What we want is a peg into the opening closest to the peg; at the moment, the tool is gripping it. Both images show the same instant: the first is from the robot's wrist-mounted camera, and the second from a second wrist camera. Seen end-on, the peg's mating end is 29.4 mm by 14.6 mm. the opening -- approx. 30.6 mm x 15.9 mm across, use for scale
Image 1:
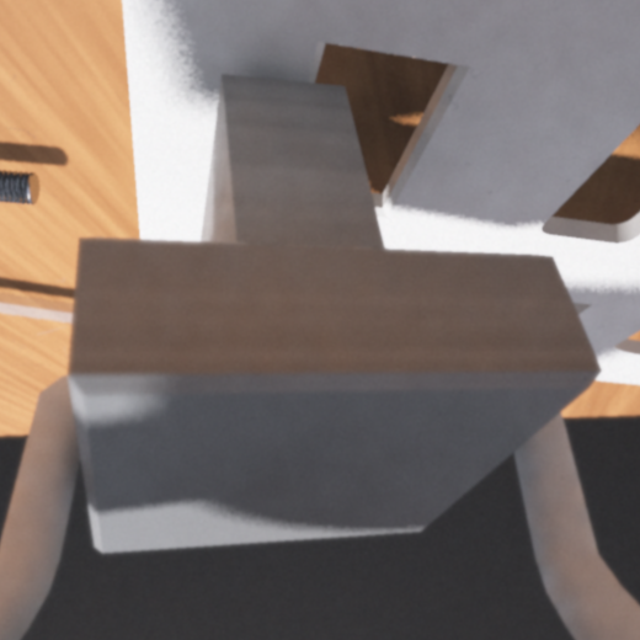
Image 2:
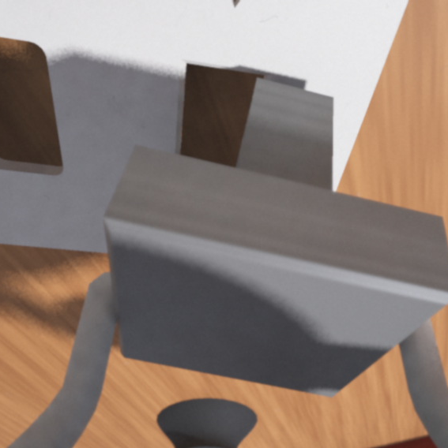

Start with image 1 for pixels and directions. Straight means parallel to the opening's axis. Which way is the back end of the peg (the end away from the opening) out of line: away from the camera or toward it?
Toward it
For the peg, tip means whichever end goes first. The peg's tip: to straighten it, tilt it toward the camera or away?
Toward, by 9°.
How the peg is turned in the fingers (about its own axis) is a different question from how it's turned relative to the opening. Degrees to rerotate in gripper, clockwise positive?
-12°
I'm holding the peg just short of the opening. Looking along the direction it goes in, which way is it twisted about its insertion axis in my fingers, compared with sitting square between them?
Clockwise
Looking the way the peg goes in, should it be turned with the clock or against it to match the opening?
Against it
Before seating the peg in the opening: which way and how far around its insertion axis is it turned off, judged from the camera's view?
clockwise 2°
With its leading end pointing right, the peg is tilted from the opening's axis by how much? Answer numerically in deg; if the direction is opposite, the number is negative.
-9
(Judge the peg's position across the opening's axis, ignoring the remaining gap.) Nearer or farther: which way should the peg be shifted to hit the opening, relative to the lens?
Nearer
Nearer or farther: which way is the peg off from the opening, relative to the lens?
Farther
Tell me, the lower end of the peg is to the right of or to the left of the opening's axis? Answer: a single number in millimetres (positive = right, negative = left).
-12.8
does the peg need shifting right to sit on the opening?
yes
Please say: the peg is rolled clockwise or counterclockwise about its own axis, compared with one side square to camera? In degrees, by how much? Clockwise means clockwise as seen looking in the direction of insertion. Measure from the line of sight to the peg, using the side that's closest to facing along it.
clockwise, 15°
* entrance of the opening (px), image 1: x=358, y=145
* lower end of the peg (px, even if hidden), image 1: x=263, y=166
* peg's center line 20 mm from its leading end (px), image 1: x=278, y=285
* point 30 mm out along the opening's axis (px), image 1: x=359, y=351
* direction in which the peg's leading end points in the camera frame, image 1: [-0.12, -0.82, 0.56]
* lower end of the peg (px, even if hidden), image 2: x=276, y=142
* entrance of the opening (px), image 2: x=217, y=139
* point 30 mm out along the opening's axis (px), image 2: x=212, y=233
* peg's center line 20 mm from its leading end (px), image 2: x=267, y=213
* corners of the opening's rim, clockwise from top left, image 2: x=185, y=64, x=266, y=77, x=242, y=197, x=177, y=190
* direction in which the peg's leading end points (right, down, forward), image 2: [0.12, -0.78, 0.62]
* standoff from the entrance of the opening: 3.3 mm
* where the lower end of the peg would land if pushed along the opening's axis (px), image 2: x=275, y=134
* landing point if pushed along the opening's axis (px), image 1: x=265, y=146
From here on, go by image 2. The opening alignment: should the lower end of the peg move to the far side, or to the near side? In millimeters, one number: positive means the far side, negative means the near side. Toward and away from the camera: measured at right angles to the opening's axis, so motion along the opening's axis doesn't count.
0.6
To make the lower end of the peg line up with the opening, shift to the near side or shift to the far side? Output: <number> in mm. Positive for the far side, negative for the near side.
0.6
